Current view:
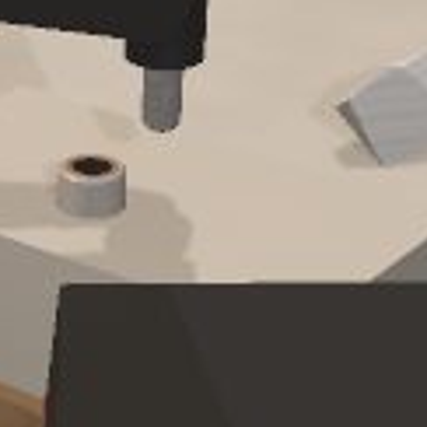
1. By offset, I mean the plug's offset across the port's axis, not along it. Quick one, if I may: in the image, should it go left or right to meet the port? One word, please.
left
